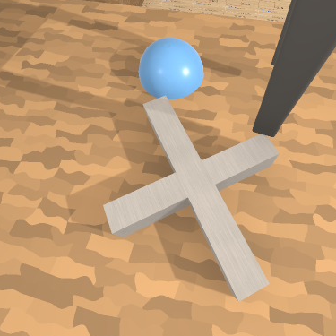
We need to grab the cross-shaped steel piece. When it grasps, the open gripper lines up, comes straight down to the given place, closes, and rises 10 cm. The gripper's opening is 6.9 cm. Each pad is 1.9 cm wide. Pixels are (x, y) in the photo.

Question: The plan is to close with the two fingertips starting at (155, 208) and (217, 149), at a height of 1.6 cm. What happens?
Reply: A finger hits the cross-shaped steel piece on the way in.
